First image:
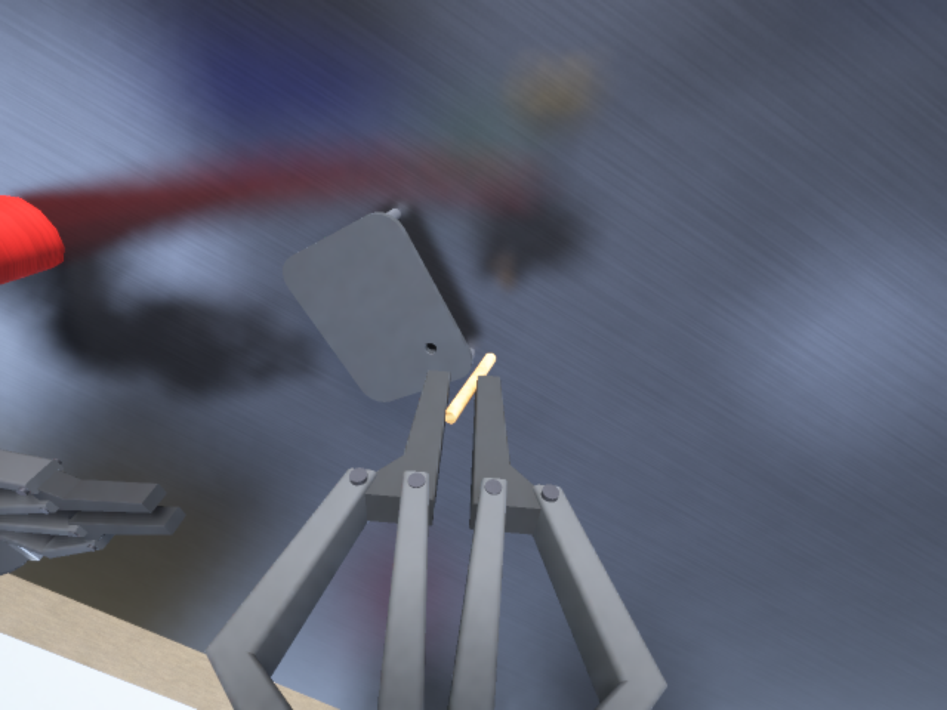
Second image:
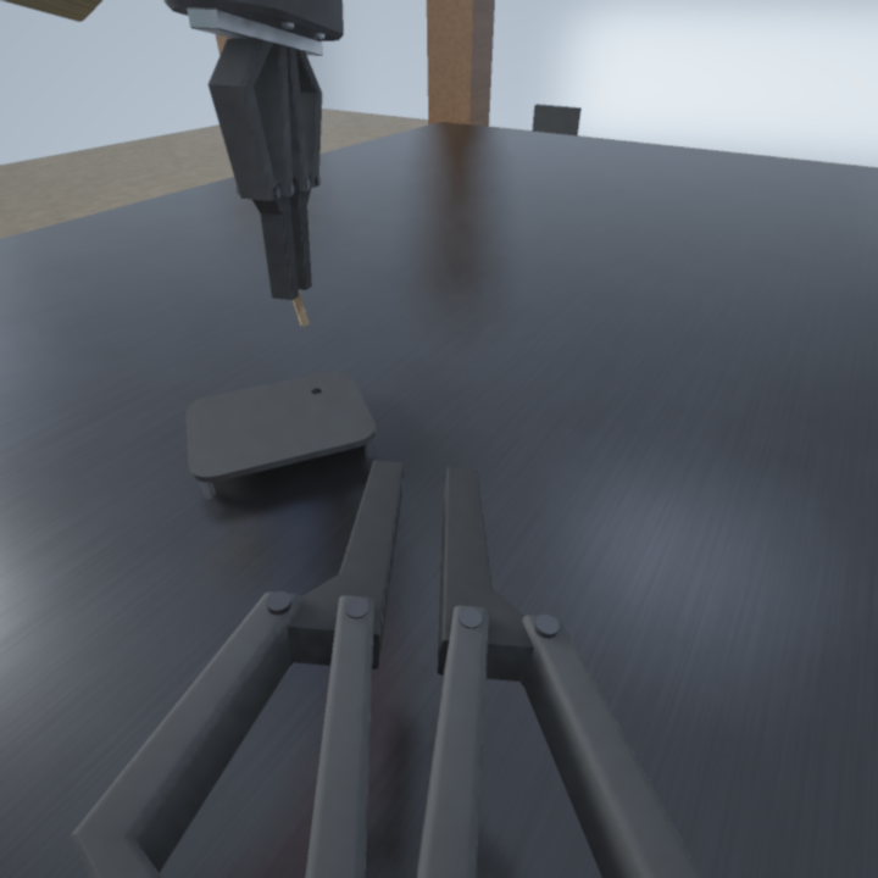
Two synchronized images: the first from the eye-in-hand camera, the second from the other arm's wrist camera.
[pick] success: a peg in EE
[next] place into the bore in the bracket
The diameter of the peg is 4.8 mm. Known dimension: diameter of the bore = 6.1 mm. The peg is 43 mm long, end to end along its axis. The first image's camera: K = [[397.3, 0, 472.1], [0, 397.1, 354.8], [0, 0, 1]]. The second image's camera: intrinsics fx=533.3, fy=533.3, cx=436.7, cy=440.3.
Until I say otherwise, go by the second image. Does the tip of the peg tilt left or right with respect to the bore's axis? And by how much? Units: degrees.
right, 6°
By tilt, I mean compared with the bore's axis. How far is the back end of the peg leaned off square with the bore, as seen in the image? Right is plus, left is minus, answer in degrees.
-6°
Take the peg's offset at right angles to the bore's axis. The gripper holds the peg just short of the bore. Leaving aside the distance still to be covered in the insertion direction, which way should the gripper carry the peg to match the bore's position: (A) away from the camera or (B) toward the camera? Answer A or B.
B
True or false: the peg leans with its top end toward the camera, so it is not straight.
True
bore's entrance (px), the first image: (430, 348)
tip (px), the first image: (490, 358)
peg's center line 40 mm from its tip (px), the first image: (453, 411)
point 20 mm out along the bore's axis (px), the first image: (419, 370)
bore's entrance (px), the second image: (316, 391)
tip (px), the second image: (304, 323)
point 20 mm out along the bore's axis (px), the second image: (311, 359)
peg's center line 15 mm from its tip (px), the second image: (297, 301)
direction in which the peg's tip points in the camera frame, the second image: [0.06, 0.63, 0.77]
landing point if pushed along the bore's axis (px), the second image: (311, 359)
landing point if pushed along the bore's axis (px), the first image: (496, 332)
